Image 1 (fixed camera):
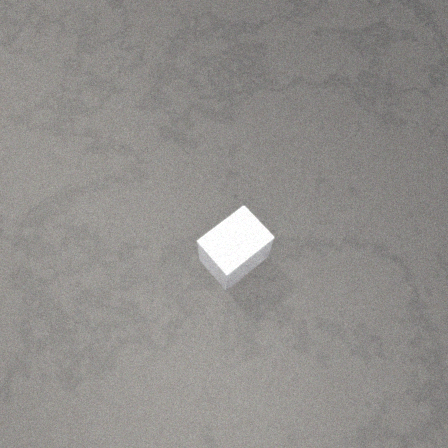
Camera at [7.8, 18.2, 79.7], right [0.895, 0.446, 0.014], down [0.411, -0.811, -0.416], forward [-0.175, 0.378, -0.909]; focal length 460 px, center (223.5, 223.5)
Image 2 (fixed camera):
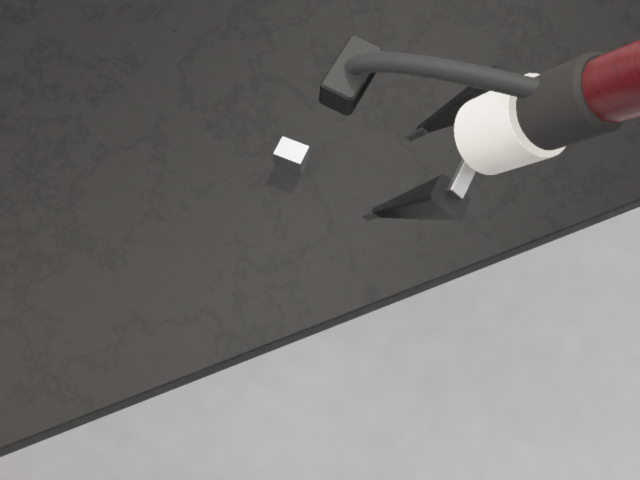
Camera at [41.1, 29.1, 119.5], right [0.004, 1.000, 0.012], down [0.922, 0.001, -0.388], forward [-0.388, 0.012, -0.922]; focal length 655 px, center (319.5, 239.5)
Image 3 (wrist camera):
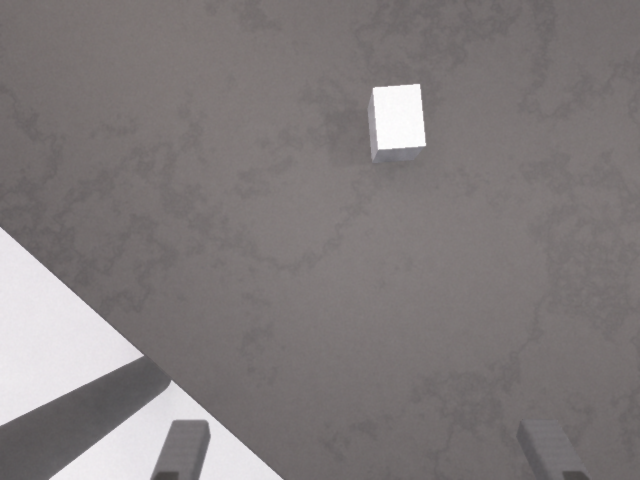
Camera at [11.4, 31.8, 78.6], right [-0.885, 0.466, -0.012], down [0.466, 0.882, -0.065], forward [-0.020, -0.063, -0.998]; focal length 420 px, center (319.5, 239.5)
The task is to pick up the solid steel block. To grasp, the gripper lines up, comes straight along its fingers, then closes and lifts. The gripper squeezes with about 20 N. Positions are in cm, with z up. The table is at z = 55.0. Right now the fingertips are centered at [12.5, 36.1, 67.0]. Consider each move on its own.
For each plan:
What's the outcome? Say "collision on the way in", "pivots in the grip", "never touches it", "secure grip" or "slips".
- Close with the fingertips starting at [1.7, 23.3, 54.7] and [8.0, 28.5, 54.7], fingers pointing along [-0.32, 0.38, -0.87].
collision on the way in
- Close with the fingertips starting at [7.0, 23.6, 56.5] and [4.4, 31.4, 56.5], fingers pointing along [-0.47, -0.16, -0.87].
slips
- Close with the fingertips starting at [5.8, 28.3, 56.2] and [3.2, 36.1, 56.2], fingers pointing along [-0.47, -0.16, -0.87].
collision on the way in
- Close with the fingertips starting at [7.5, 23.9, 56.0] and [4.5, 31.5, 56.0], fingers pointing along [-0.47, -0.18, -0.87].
slips
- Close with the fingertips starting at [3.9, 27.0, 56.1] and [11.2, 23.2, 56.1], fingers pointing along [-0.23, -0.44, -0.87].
collision on the way in
